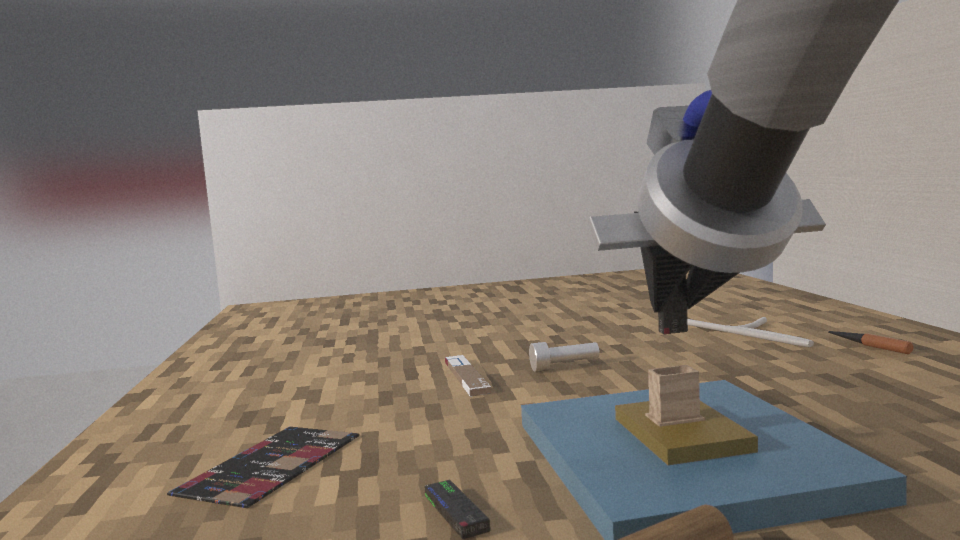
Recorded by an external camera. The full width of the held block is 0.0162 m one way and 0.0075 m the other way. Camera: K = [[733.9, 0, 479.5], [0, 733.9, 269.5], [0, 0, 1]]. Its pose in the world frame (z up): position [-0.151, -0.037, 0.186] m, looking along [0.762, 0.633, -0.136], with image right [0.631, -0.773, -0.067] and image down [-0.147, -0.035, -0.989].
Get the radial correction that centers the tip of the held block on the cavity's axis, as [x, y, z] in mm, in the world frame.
[-0.7, 0.5, 0.0]
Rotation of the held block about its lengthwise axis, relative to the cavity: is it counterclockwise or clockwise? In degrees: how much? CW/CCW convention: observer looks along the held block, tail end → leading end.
0.0°
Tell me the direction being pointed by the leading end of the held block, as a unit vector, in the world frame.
[0.00, 0.00, -1.00]
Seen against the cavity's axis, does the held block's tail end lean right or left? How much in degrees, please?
0.1° right
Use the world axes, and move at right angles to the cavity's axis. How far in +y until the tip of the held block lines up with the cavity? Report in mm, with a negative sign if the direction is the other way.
0.5
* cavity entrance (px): (673, 370)
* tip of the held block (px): (673, 332)
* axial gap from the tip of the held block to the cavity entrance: 24.0 mm
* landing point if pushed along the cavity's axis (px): (674, 370)
